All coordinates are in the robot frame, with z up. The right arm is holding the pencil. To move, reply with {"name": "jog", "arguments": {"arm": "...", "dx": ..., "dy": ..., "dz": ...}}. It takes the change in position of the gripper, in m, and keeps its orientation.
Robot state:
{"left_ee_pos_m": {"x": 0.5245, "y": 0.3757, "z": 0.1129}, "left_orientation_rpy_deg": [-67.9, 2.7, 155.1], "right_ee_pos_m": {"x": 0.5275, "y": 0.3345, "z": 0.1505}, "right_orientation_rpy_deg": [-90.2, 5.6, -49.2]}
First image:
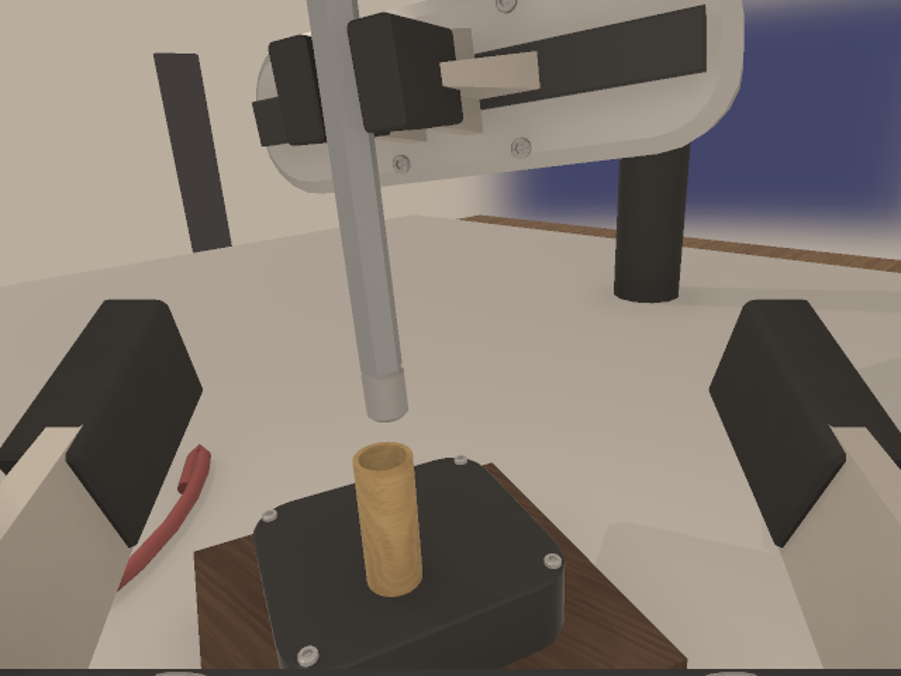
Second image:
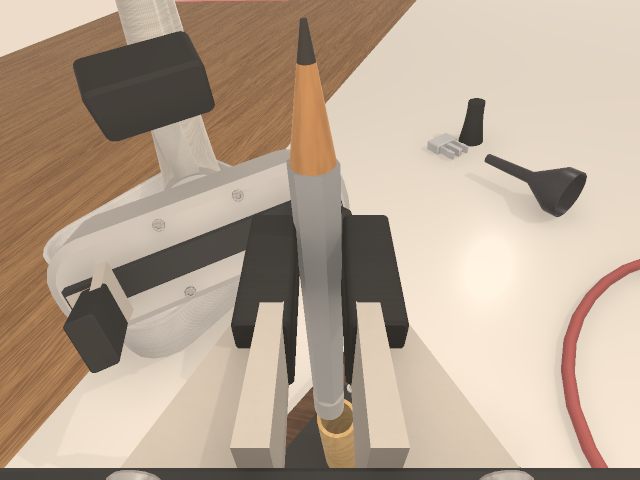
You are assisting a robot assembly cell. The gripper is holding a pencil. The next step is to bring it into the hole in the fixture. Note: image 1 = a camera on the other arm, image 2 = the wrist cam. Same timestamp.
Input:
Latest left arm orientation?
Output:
[-67.9, 2.7, 155.1]
